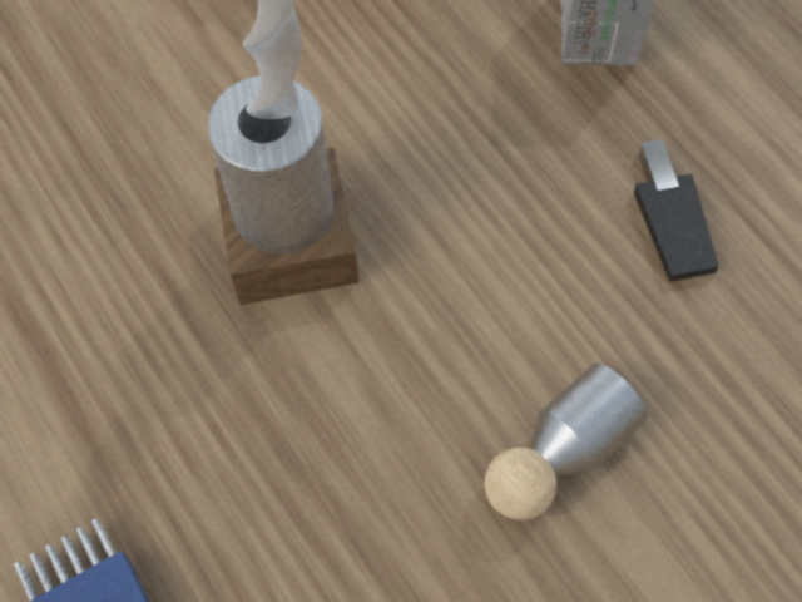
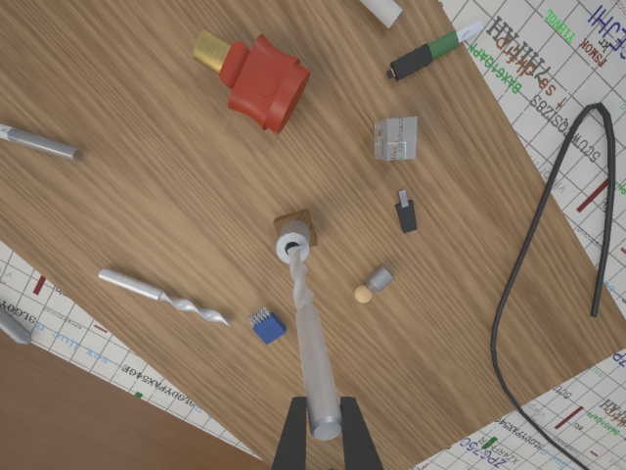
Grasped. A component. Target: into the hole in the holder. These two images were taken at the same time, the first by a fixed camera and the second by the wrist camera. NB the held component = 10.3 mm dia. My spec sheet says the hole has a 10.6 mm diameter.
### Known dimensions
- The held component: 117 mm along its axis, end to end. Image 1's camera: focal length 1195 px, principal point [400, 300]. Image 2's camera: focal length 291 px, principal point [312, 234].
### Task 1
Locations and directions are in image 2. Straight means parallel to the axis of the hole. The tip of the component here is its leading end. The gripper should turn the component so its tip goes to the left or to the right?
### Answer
So the tip goes to the right.

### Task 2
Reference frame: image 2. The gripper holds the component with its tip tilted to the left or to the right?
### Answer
The tip is tilted to the left.

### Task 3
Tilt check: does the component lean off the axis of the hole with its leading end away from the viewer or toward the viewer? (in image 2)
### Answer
Toward

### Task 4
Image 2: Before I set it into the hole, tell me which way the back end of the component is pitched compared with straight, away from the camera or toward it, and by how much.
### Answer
Away from the camera by 6°

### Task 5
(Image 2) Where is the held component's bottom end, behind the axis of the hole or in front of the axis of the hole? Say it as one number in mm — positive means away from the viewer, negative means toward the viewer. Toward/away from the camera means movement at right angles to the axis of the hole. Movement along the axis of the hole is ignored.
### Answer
-1

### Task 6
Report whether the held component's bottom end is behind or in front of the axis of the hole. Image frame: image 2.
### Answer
In front

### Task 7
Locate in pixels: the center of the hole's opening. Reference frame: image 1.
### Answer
[264, 120]

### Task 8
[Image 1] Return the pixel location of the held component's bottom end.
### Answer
[272, 108]

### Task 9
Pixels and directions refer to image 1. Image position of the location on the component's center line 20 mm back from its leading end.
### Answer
[272, 59]

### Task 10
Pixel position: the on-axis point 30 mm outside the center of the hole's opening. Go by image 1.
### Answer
[243, 24]

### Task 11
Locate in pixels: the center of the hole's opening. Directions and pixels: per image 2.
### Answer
[292, 249]

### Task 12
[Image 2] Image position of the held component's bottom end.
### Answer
[295, 249]

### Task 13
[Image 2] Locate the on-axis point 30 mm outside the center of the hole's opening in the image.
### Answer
[289, 266]

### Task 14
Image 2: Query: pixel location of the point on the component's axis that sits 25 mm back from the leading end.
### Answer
[298, 269]

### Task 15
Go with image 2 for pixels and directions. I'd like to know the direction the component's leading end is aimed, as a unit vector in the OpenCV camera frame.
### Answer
[-0.14, -0.41, 0.90]

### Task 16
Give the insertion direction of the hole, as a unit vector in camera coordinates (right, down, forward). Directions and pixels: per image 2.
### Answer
[0.00, -0.29, 0.96]

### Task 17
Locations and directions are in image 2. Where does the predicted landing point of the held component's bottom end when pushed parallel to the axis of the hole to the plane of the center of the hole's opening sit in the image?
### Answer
[295, 247]

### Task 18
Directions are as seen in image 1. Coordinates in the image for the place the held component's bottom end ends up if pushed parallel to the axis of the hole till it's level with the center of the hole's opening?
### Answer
[274, 117]

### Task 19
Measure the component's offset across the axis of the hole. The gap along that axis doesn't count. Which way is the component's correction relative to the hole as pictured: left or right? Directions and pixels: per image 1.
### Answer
Left

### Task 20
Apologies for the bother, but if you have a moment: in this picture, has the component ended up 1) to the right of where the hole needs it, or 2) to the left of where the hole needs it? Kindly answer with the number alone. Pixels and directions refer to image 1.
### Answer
1
